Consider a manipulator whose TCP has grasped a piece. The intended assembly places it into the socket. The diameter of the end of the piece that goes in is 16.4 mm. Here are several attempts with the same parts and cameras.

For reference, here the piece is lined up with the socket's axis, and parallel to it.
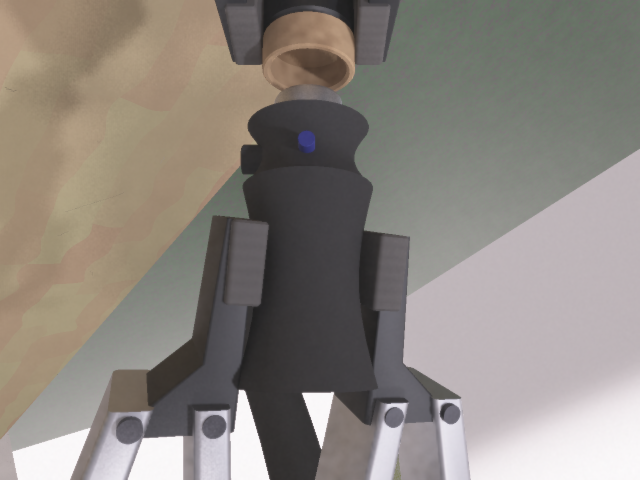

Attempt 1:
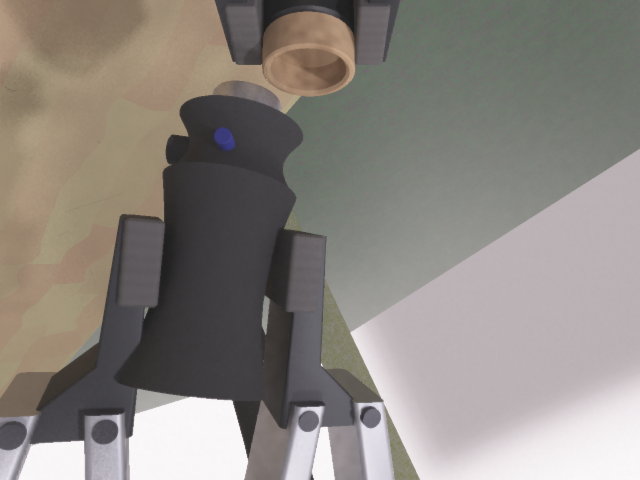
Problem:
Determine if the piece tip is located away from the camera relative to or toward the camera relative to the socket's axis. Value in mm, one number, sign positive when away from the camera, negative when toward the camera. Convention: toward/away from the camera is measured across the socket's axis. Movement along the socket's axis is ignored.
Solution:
-1.0
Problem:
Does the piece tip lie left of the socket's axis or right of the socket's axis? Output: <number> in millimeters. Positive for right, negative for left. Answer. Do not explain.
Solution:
-14.5
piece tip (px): [247, 99]
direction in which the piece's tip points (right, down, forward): [0.14, -0.96, 0.23]

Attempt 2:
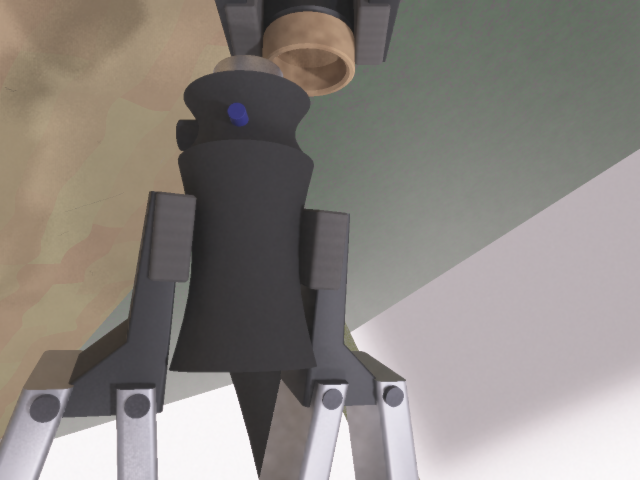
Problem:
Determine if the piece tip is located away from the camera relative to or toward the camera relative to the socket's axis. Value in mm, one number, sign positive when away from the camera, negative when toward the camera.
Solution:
-4.0
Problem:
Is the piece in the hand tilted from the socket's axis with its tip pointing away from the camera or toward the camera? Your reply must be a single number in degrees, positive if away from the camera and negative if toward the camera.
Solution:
-1.8
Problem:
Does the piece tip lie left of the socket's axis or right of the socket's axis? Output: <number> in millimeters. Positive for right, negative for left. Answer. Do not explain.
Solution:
-14.4
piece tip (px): [248, 73]
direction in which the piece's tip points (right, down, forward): [-0.02, -0.98, 0.20]
